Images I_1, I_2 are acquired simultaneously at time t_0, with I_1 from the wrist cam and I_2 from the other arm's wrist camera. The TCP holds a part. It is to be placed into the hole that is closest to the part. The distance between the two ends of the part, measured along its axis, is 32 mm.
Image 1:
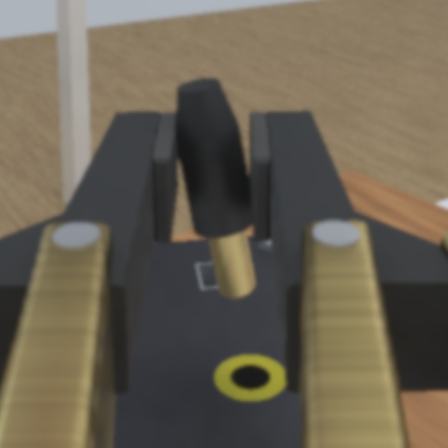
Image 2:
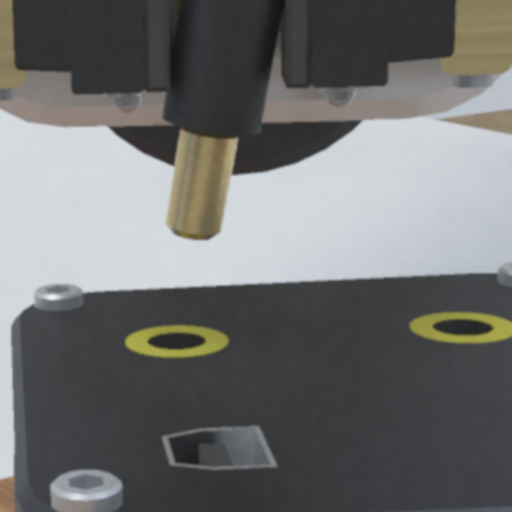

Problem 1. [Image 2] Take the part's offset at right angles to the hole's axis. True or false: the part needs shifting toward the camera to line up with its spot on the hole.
False
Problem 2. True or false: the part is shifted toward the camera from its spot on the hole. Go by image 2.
True
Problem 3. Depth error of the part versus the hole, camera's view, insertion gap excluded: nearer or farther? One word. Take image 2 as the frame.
nearer
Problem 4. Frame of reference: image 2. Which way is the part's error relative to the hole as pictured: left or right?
Right
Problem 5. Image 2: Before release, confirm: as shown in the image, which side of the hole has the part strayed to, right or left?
Right
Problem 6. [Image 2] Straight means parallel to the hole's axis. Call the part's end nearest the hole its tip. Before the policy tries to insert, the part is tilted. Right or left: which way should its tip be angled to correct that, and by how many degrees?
Right, 10.1 degrees
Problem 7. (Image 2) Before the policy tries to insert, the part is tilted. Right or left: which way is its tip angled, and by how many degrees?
Left, 10.1 degrees
